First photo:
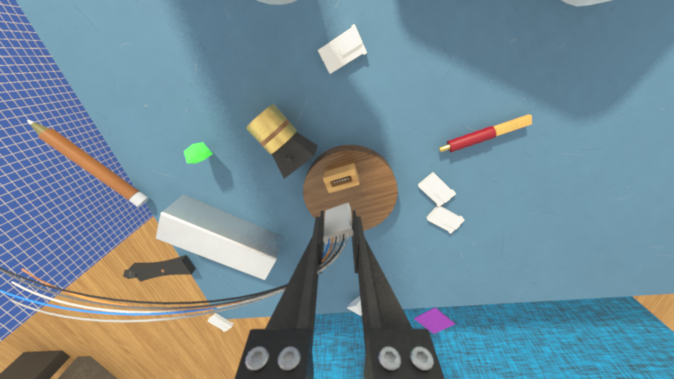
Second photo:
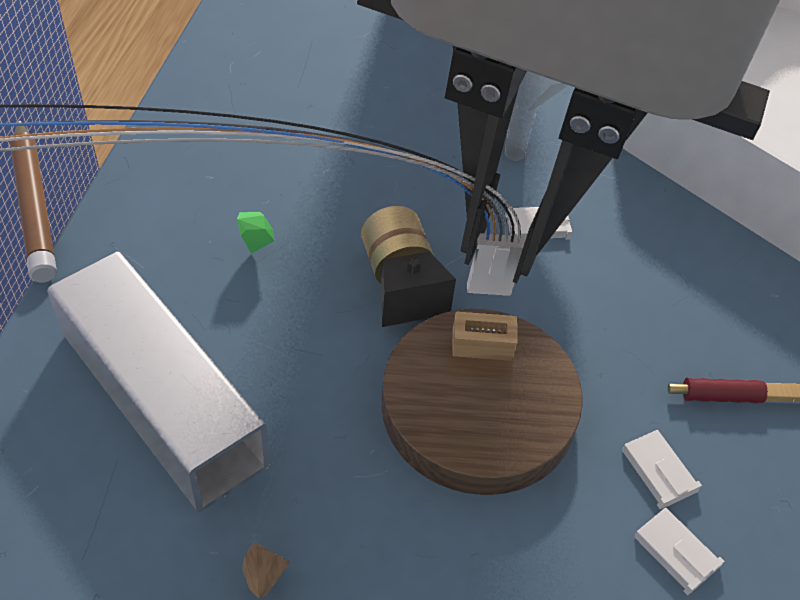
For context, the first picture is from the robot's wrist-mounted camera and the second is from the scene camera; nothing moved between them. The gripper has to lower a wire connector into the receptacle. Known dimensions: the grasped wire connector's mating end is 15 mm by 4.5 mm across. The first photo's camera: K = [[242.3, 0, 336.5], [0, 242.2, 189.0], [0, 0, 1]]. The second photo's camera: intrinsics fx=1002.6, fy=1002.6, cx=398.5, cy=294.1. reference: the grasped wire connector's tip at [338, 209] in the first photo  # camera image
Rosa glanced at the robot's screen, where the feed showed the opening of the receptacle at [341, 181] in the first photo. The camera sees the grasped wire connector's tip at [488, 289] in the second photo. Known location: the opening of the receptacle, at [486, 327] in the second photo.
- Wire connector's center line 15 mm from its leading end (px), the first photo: [338, 224]
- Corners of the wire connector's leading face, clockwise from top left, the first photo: [325, 210], [348, 202], [350, 208], [328, 216]
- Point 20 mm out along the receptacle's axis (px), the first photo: [340, 196]
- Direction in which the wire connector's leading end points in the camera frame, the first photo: [0.00, -0.47, 0.88]
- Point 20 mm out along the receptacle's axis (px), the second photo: [493, 293]
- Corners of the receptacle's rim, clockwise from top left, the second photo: [465, 320], [507, 323], [507, 334], [464, 331]
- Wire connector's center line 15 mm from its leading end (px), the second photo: [496, 261]
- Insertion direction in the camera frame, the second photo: [-0.06, 0.62, 0.78]
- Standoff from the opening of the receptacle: 27.2 mm
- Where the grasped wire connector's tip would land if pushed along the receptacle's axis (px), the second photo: [479, 336]
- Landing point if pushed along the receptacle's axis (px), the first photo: [339, 187]

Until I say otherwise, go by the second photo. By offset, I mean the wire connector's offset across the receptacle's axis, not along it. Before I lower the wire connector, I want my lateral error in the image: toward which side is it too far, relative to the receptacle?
The left.

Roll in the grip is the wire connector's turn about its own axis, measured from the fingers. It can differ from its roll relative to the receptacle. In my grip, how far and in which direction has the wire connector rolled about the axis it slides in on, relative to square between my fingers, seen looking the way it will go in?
22.3° counterclockwise

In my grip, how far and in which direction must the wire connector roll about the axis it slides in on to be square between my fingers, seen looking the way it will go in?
22.3° clockwise

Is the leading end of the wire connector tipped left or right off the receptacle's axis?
Left

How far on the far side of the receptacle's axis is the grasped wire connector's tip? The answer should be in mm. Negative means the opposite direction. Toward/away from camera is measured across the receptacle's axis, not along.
-4.8

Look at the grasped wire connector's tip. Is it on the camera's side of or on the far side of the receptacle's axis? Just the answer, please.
Camera's side

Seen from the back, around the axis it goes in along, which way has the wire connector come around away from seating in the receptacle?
Counterclockwise

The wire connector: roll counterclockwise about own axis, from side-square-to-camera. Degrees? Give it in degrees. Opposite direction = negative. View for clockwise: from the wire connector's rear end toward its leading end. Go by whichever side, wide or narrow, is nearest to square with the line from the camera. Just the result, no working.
15.5
